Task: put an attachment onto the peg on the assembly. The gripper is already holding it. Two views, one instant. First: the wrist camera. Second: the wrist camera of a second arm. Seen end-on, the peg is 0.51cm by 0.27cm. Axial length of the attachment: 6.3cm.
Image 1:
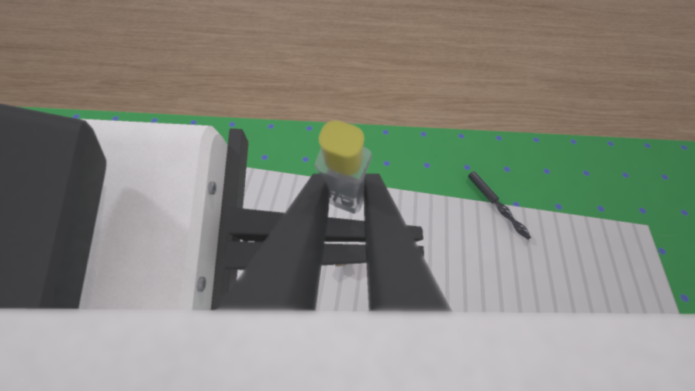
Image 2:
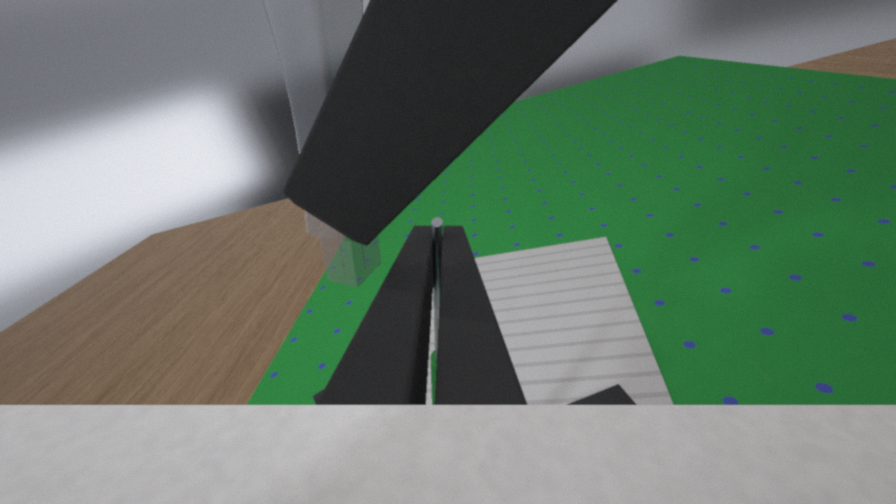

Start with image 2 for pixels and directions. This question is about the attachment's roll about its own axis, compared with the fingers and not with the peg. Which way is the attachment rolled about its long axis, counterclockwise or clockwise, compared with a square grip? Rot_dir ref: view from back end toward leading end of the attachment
Clockwise
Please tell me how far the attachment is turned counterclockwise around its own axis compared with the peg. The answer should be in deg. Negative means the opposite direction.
-20
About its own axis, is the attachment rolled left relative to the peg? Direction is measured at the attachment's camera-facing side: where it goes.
Yes
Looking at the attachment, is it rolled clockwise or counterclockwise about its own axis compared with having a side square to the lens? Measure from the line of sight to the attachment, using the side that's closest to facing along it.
Clockwise
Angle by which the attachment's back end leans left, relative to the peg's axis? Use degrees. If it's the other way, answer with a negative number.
0
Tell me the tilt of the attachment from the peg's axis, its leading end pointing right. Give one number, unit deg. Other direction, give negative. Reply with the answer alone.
0
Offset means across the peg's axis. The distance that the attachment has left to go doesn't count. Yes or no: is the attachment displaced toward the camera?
Yes
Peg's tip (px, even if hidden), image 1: (402, 240)
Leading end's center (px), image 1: (347, 202)
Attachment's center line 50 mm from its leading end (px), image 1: (343, 159)
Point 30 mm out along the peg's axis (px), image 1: (417, 230)
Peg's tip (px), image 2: (437, 222)
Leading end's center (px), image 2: (355, 271)
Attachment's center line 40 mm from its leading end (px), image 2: (321, 45)
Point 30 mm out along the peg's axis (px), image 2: (434, 93)
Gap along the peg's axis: 0.4 mm
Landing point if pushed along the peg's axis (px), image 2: (355, 273)
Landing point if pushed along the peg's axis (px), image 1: (347, 203)
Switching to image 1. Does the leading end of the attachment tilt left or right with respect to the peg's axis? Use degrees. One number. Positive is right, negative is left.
0
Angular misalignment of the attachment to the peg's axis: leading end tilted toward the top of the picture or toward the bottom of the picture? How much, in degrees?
0°
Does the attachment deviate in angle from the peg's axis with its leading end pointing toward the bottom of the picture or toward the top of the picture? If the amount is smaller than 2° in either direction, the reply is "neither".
neither
